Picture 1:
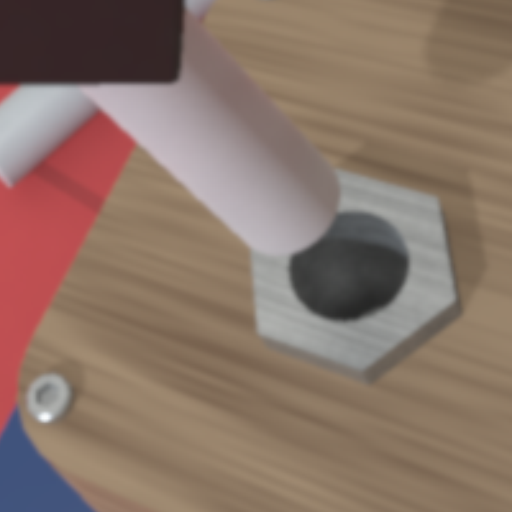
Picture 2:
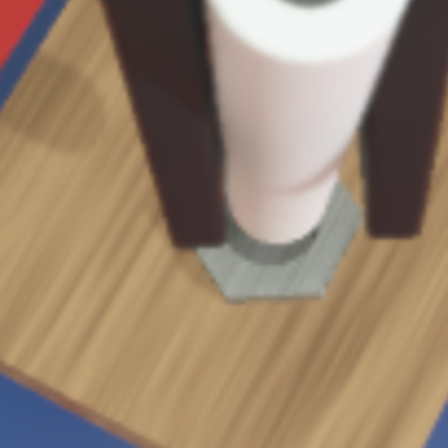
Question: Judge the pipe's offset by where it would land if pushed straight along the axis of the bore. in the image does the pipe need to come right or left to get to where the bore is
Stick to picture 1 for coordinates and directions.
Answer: right
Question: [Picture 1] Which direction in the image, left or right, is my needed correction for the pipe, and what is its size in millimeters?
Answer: Right, 2.2 mm
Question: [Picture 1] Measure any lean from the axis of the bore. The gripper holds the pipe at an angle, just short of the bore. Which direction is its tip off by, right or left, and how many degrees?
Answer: Right, 10 degrees
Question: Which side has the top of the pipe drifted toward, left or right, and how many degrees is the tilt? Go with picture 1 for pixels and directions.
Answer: Left, 10°
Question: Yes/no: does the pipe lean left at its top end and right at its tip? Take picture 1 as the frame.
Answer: yes
